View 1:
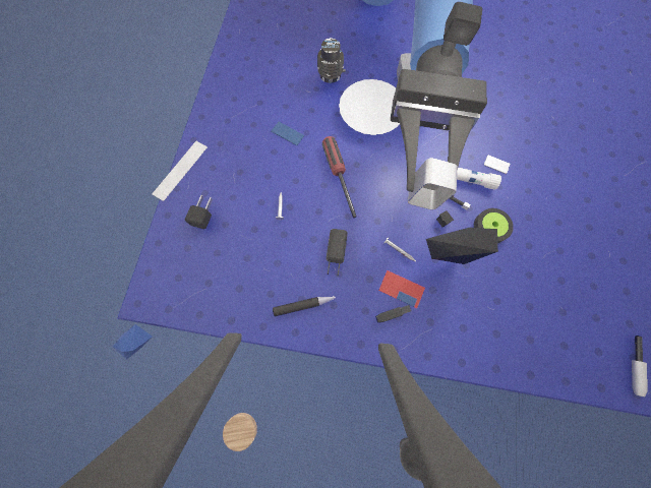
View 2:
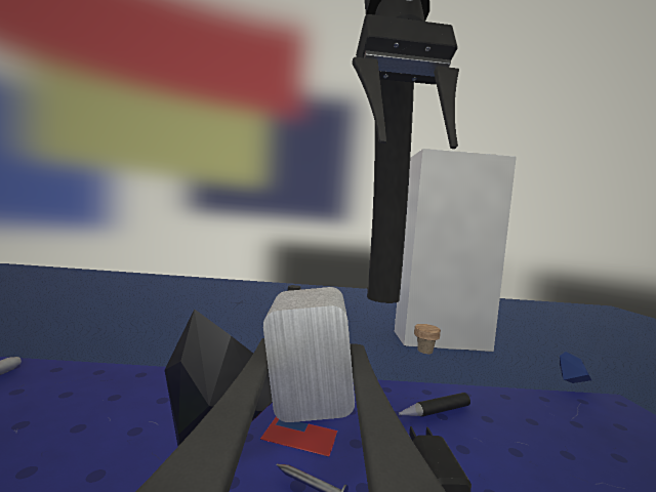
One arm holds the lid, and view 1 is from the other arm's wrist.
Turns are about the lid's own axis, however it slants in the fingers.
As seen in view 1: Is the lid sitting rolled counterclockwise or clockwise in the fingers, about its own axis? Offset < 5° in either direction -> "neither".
clockwise
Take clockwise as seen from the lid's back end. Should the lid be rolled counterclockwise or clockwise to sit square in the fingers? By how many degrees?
clockwise, 9.6°
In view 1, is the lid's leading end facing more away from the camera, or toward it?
toward
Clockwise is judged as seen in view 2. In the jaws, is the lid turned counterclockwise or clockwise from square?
counterclockwise
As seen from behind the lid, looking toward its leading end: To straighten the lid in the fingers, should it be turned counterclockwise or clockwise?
clockwise
